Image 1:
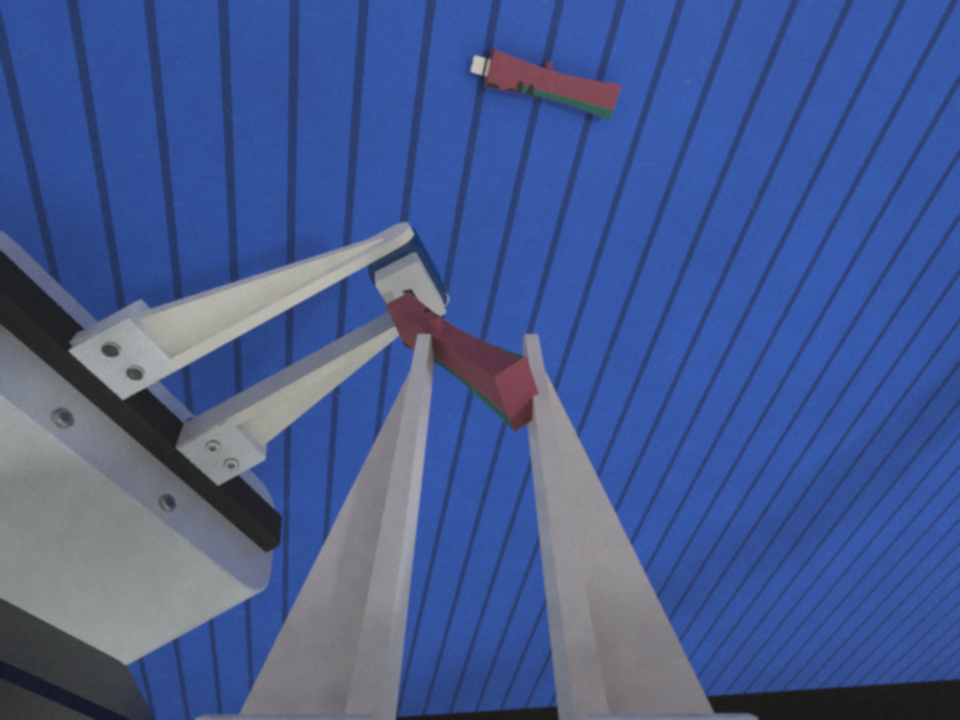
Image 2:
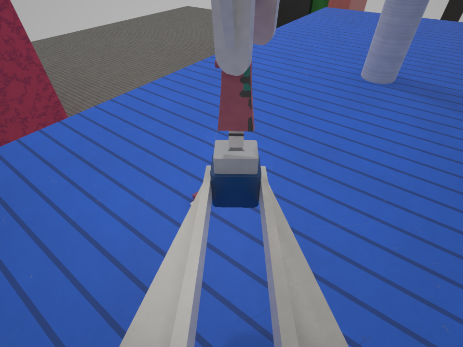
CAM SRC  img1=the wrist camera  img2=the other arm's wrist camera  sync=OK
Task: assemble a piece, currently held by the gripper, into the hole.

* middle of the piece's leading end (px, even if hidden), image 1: (397, 313)
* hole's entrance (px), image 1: (411, 298)
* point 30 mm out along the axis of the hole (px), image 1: (423, 358)
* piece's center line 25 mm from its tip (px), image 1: (441, 342)
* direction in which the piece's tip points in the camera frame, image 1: [-0.50, -0.32, 0.80]
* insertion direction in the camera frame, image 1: [-0.19, -0.51, 0.84]
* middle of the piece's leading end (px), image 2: (236, 146)
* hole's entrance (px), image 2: (235, 149)
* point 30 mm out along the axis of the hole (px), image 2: (236, 66)
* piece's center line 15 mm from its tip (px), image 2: (236, 102)
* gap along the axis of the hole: 4.0 mm
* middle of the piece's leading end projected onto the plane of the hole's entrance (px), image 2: (236, 155)
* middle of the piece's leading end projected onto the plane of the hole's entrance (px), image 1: (396, 306)
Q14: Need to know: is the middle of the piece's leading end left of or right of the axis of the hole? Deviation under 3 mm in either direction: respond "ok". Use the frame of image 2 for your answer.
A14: ok
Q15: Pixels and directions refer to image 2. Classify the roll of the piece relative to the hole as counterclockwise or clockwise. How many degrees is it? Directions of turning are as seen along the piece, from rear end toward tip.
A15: 7° clockwise
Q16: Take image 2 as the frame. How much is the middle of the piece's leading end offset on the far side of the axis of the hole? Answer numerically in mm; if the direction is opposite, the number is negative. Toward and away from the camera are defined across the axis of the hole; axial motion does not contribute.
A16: -4.4
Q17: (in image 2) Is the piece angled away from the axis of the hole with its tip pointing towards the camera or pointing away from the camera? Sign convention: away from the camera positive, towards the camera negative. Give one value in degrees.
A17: -21
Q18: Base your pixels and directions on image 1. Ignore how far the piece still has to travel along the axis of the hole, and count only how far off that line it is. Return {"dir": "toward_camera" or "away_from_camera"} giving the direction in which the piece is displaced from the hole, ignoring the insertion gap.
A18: {"dir": "away_from_camera"}
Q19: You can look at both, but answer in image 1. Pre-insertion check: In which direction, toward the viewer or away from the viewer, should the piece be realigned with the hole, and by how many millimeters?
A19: Toward the viewer, 1.6 mm
